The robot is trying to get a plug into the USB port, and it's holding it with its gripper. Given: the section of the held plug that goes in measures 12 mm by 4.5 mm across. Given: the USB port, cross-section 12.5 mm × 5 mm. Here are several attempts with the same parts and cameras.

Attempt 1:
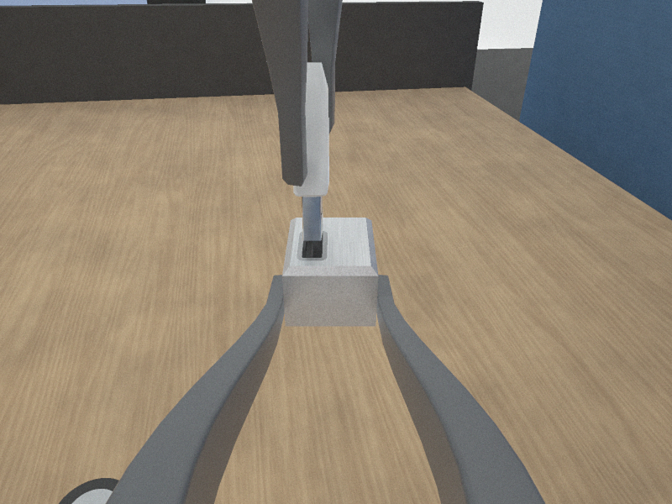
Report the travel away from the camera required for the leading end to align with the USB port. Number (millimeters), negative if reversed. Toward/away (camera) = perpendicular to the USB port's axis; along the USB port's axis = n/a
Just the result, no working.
-3.0
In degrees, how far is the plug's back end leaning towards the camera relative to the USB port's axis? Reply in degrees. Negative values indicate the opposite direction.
-12.1

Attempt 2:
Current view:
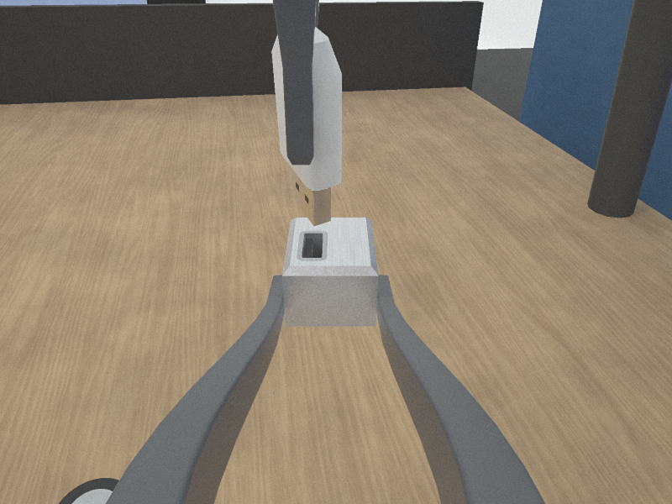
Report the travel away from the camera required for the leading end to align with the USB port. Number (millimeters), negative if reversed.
4.3
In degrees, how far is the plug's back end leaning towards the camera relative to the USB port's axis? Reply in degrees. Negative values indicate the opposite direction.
12.1

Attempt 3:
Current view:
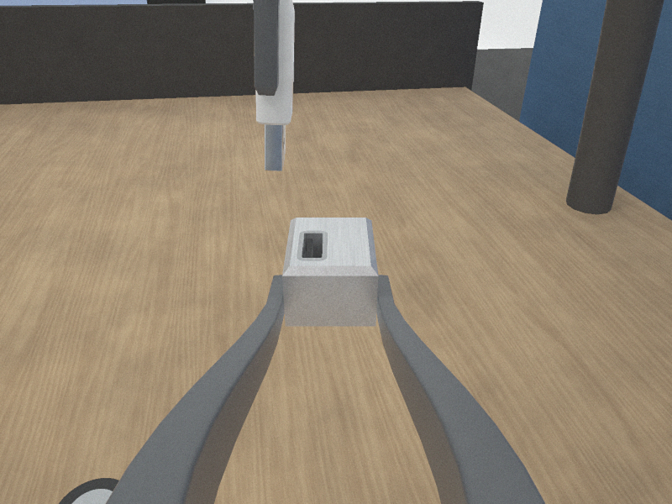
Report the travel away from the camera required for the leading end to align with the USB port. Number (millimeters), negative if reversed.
-12.3
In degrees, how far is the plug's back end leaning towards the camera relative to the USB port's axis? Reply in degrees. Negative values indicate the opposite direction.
-5.4

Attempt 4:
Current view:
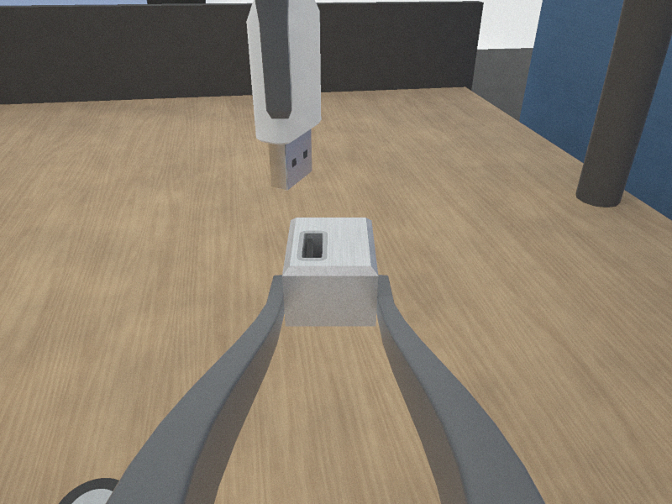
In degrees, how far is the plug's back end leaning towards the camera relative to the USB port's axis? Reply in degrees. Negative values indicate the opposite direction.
1.6

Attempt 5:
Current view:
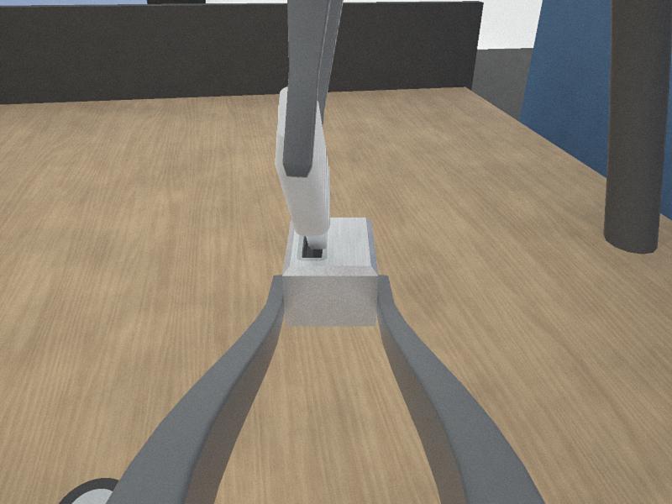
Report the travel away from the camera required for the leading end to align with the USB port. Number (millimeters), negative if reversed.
0.0
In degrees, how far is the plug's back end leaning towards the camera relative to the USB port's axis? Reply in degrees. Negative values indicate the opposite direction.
30.2

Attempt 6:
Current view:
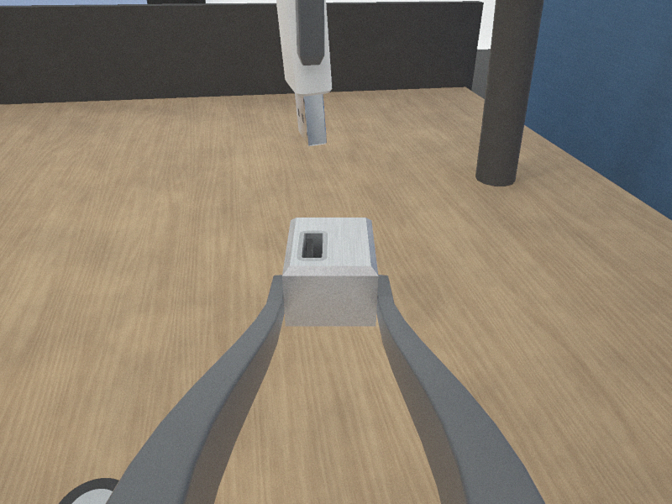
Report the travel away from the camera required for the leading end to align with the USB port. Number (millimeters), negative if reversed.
-5.2
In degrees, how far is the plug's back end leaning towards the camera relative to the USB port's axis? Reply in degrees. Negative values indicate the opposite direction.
-1.1

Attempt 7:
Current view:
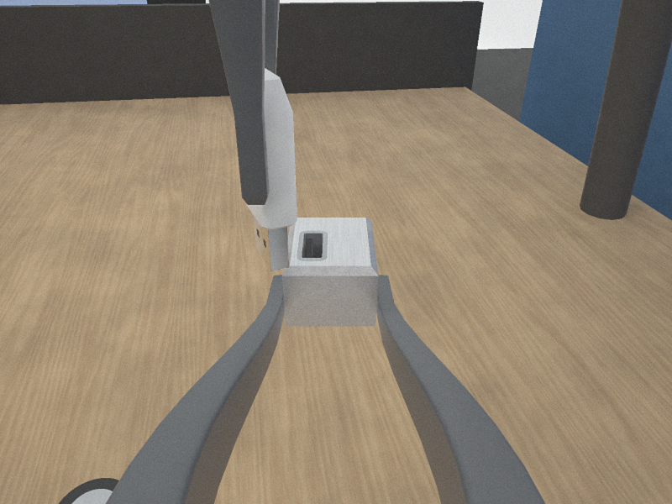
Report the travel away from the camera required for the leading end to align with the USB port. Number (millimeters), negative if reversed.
9.8
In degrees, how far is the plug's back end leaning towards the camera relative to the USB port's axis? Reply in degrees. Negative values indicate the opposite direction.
-1.3
